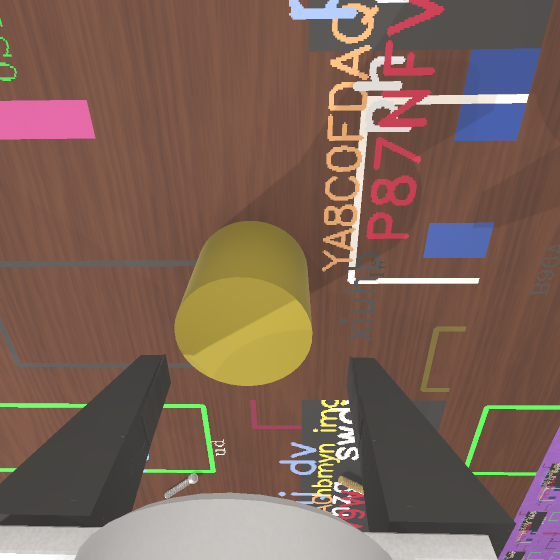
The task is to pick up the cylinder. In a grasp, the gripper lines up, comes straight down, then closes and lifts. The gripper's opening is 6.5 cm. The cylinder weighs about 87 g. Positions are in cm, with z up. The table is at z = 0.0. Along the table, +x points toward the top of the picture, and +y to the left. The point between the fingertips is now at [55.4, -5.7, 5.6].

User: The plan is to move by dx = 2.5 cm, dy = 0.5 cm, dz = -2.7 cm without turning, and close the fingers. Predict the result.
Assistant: It's held firmly, and lifts cleanly.
